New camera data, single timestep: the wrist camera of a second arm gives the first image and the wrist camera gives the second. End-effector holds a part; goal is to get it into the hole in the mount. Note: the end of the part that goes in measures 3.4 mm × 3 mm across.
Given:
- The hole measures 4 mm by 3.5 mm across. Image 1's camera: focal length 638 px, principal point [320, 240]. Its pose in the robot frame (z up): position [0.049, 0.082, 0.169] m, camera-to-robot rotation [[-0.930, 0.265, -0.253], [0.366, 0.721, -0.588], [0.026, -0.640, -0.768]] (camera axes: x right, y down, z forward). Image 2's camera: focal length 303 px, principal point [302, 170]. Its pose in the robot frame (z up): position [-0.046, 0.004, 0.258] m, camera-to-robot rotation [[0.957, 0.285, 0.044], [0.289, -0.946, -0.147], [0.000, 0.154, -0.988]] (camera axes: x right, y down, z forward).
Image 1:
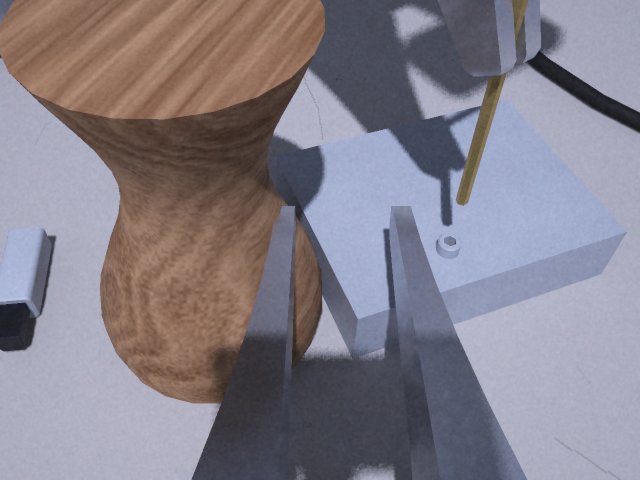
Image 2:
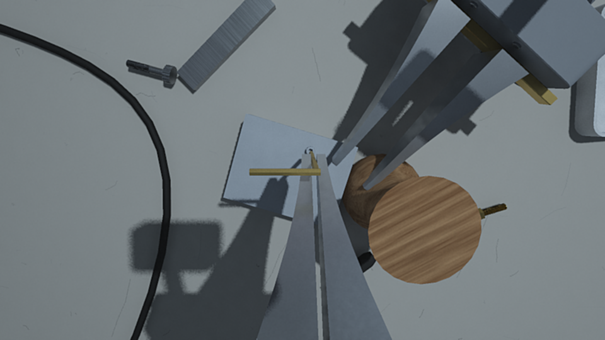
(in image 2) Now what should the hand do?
Twist the part 17 deg clockwise, as seen from its back end. Then guide it straight in.
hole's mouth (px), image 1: [450, 241]
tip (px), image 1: [461, 201]
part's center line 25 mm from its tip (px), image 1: [481, 131]
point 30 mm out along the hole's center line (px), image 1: [471, 166]
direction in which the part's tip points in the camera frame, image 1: [-0.03, 0.64, 0.77]
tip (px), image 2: [311, 153]
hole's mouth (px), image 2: [310, 151]
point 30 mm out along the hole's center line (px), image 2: [311, 155]
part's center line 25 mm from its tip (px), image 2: [312, 157]
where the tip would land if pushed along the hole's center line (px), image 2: [310, 150]
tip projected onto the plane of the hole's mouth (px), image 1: [450, 241]

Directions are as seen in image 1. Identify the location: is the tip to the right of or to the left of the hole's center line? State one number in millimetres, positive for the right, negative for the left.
0.1
